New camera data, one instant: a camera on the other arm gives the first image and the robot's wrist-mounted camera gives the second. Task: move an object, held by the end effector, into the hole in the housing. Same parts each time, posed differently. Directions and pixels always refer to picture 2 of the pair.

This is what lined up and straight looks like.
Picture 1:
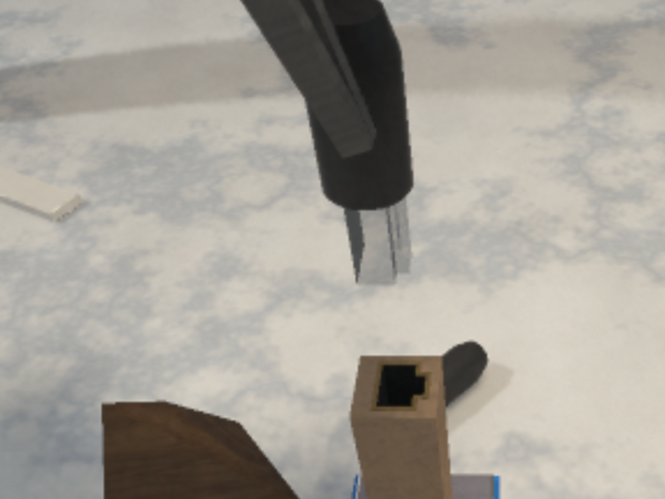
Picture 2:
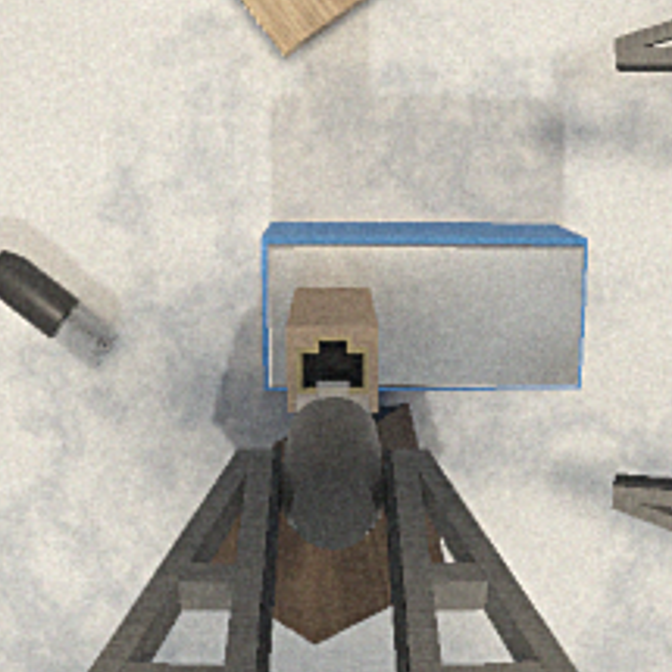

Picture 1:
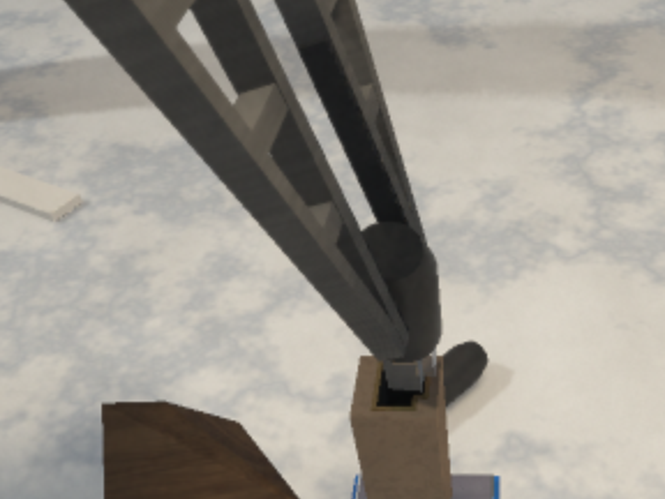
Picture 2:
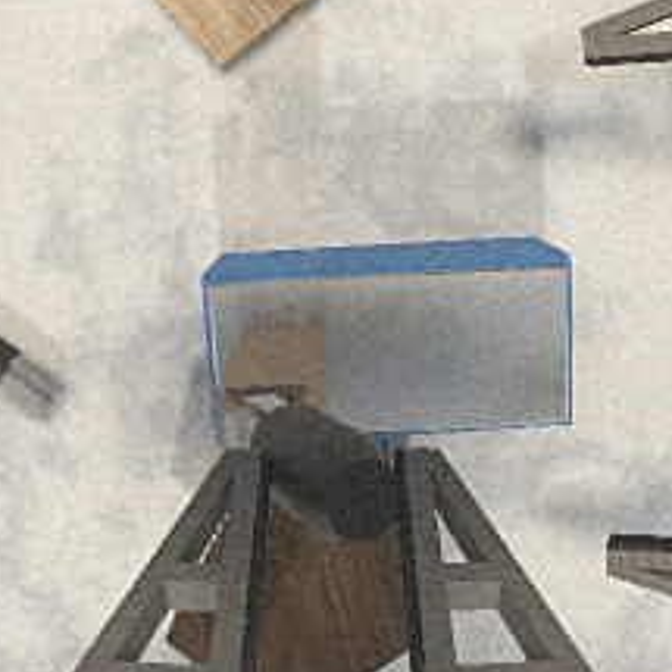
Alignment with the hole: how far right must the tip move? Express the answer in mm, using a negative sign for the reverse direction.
3
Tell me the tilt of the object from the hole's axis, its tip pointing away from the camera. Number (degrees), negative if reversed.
9
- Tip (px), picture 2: [259, 428]
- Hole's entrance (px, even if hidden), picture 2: [273, 435]
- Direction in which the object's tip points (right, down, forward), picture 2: [-0.38, -0.14, 0.92]
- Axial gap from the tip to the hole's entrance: 4 mm

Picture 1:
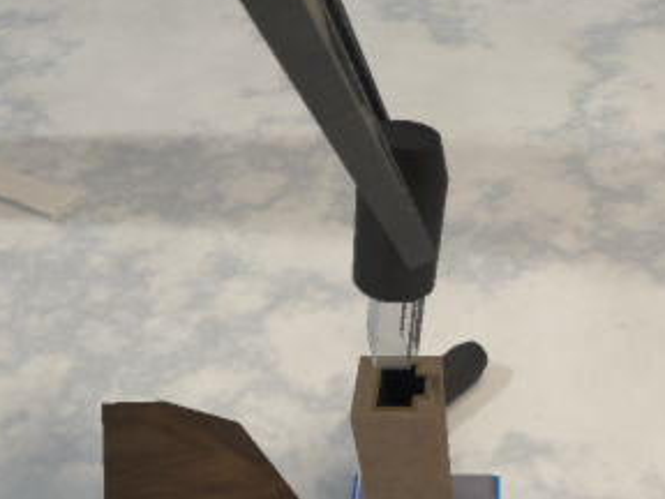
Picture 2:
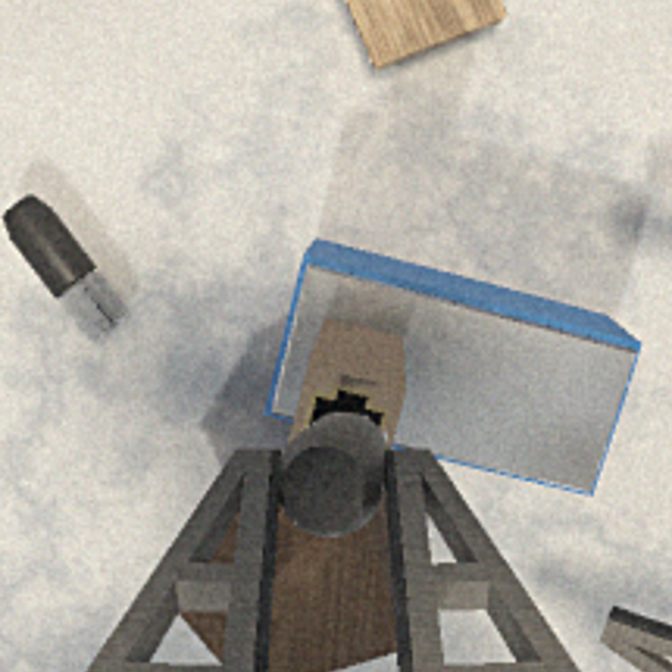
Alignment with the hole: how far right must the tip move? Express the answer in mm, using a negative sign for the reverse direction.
-2
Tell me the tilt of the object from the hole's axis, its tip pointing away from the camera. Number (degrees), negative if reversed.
11
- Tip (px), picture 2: [352, 448]
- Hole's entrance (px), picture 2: [345, 423]
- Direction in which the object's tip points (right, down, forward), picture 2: [0.12, -0.01, 0.99]
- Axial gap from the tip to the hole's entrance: 11 mm

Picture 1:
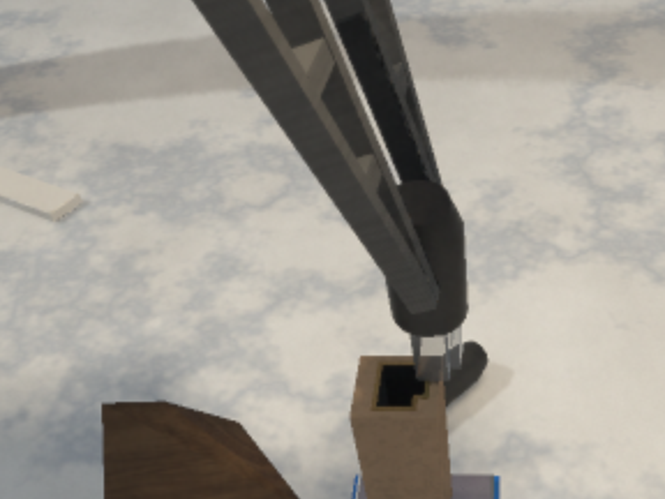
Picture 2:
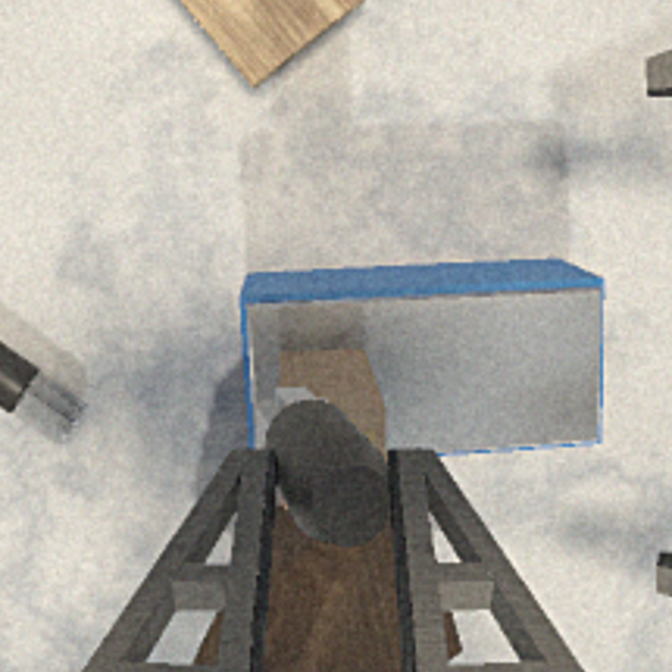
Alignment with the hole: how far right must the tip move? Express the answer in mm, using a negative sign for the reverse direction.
7
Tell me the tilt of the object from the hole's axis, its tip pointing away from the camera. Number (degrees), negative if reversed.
0
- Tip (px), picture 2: [290, 419]
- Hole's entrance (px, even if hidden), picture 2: [333, 458]
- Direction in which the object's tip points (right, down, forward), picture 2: [-0.21, -0.18, 0.96]
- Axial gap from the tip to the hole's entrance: 1 mm
